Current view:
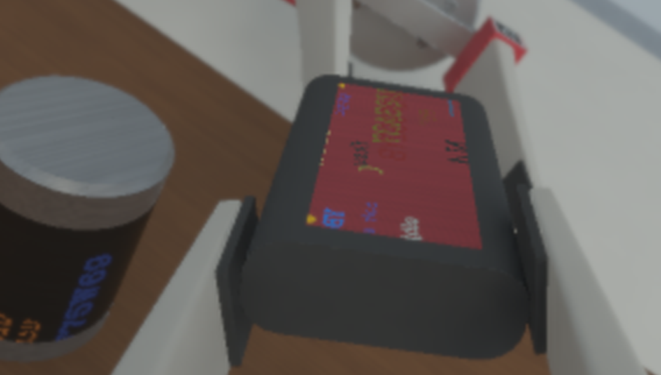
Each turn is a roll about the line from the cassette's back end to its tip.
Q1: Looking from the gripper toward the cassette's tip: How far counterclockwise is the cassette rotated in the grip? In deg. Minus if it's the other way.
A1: -12
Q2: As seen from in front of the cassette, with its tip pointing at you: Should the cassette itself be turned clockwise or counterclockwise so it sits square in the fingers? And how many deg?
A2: 12° clockwise
